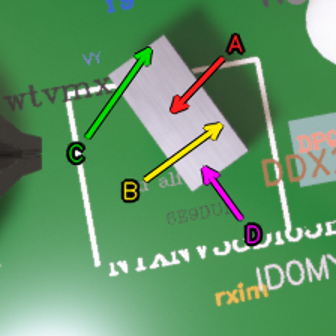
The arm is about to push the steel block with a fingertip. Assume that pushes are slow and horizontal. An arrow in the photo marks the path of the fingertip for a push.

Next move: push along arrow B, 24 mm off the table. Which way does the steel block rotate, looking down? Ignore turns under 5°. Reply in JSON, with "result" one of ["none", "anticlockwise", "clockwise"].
{"result": "anticlockwise"}
